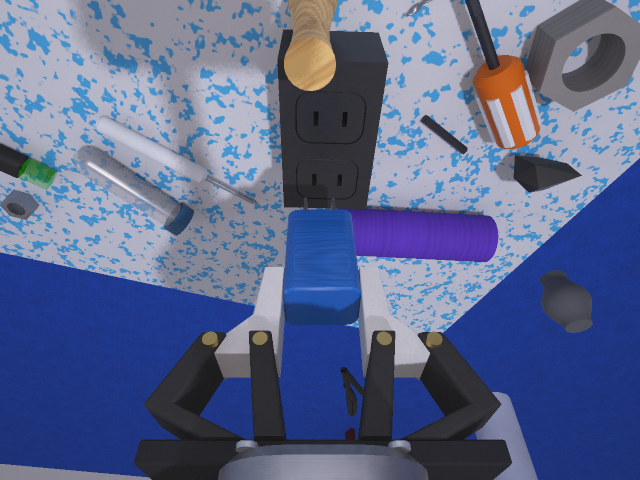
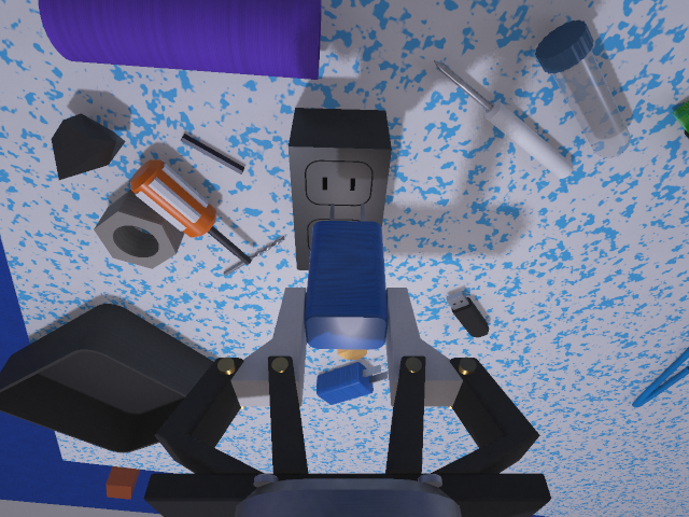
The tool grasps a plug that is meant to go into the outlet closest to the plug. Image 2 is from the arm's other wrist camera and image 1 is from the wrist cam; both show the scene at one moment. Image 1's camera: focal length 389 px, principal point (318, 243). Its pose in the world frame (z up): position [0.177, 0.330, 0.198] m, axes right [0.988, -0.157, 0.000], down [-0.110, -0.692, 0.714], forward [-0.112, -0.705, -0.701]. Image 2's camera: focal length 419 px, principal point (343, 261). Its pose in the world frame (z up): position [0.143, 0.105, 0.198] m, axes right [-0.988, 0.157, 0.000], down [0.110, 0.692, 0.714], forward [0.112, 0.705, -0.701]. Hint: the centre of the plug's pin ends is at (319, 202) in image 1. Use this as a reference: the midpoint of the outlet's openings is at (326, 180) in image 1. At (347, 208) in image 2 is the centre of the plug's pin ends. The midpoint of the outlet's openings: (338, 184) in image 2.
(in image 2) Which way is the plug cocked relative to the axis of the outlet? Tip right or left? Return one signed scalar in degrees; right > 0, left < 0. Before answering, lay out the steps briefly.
Tip at (347, 208)
50 mm back along its center line: (346, 304)
If it were straight, that would be at (348, 300)
The difference has a component of 2.1 px left
At about 2.91 px/mm, that's 2.1 / 2.91 = 0.7 mm
Its back end leans asin(0.7 / 50) = 1° that way, so its tip points right
Answer: 1
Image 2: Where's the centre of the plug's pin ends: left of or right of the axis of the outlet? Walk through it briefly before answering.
Tip at (347, 208), outlet at (338, 184)
Gap along the axis ≈ 17.6 mm
Pushed straight in, it lands at (347, 184)
Its miss has a component of 8.4 px right
Scale that way ≈ 2.2 px/mm
Offset = 8.4 / 2.2 = 3.8 mm
Answer: right
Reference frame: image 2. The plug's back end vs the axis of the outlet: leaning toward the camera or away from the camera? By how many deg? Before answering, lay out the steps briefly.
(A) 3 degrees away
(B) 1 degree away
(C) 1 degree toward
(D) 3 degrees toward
If it were straight, the plug would be seen about 38° from end-on
It's seen about 41° from end-on
Its back end leans 41 - 38 = 3° away from the camera, so its tip points toward the camera
Answer: A
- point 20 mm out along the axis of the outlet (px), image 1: (327, 206)
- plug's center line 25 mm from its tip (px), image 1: (320, 238)
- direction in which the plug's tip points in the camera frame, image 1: [-0.01, -0.68, 0.73]
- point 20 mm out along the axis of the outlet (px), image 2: (338, 211)
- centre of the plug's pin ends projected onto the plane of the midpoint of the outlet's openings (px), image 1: (319, 179)
